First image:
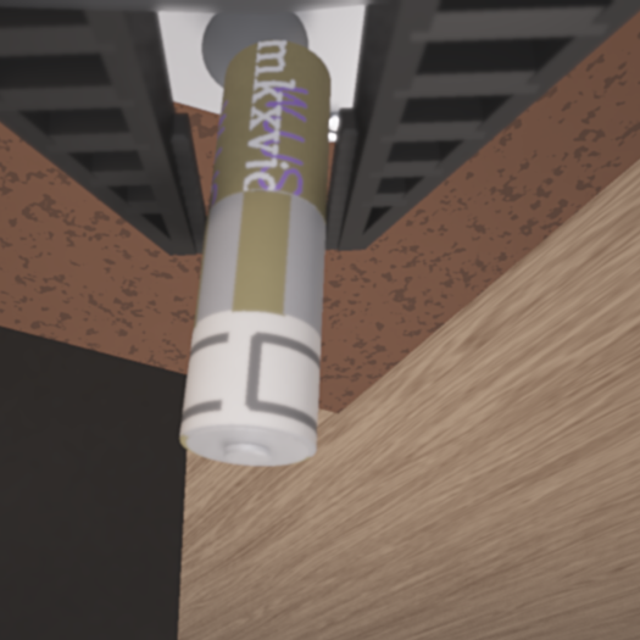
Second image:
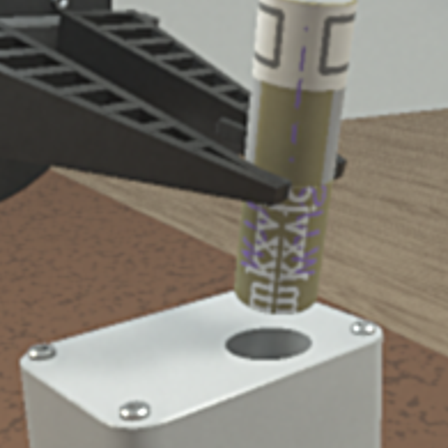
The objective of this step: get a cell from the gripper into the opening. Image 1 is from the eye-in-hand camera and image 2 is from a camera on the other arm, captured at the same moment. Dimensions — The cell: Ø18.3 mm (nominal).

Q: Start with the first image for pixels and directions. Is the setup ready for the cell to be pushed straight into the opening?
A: No. Tilt the cell's back end 5.4° right and 10.8° to the near side, pivoting on its tip. Shift the cell 3.8 mm left. Then guide it straight in.
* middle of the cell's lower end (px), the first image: x=278, y=82
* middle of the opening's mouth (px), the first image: x=255, y=50
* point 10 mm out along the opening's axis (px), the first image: x=255, y=84
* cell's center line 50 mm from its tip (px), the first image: x=256, y=347
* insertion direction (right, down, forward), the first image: [-0.01, -0.83, 0.56]
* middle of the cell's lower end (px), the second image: x=275, y=295
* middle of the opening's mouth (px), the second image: x=268, y=343
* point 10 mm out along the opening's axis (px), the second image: x=267, y=300
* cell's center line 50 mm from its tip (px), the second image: x=300, y=71
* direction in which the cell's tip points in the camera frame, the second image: [-0.12, 0.88, 0.45]
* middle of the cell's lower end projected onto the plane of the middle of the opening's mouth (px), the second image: x=276, y=337
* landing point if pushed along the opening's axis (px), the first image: x=276, y=49
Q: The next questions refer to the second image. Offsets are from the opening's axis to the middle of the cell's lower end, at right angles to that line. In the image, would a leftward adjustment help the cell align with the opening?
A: Yes
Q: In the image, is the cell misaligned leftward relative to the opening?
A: No
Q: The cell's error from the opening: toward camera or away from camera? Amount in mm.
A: Away from camera, 3.3 mm.
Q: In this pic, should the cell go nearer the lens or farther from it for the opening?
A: Nearer
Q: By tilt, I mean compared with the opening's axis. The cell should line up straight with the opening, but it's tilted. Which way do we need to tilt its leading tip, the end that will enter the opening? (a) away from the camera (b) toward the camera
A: b
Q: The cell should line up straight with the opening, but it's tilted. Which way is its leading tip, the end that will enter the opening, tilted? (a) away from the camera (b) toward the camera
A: a
